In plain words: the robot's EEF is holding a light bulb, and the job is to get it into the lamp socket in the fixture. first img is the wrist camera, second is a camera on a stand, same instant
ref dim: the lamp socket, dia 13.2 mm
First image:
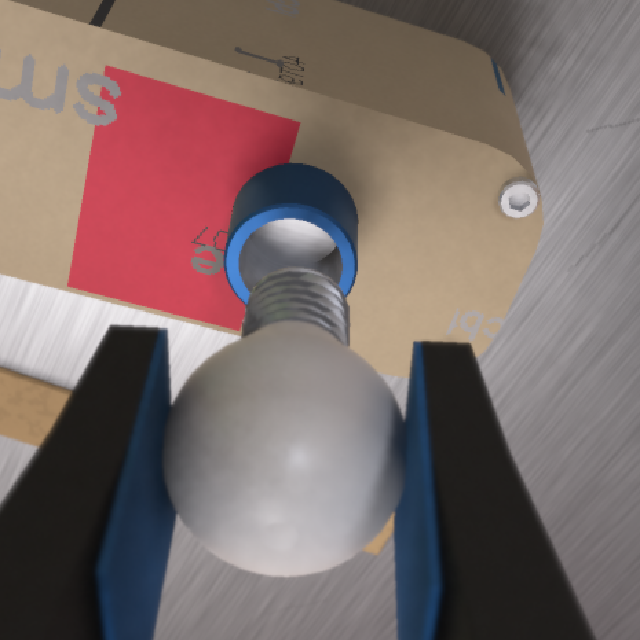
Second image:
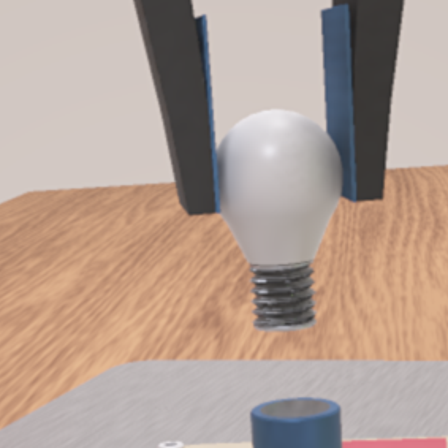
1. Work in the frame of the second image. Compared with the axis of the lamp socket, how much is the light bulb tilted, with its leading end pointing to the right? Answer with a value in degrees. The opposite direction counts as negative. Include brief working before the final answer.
Leading end at (285, 325)
30 mm back along its center line: (275, 156)
If it were straight, that would be at (275, 156)
The difference has a component of 0.0 px to the left
At about 5.71 px/mm, that's 0.0 / 5.71 = 0.0 mm
Its back end leans asin(0.0 / 30) = 0° that way
Answer: 0
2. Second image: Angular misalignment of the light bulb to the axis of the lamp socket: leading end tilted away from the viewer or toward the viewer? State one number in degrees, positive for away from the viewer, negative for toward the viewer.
0
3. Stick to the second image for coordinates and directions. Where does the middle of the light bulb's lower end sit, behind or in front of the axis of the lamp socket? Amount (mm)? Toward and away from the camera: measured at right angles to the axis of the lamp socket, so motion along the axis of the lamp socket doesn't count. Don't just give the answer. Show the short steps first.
The second image: leading end at (285, 325), lamp socket at (295, 408)
The first image: leading end at (297, 310), lamp socket at (290, 266)
Let g be the gap along the axis, d the offset away from the second image's camera, and s the offset to the right in the second image
s ≈ -1.0 mm
In the second image it looks 15.0 mm out along the axis: 0.97 g + 0.24 d = 15.0
In the first image it looks 4.8 mm out along the axis: 0.49 g + 0.87 d - 0.07 s = 4.8
Solving: g = 16.4 mm, d = -3.8 mm
Answer: in front, 3.8 mm
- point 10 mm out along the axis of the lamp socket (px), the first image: (286, 307)
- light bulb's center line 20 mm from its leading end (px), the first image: (289, 414)
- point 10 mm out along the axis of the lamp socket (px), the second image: (292, 355)
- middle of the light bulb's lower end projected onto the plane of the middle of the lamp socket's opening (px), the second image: (290, 413)
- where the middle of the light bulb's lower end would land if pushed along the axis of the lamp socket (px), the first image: (303, 241)
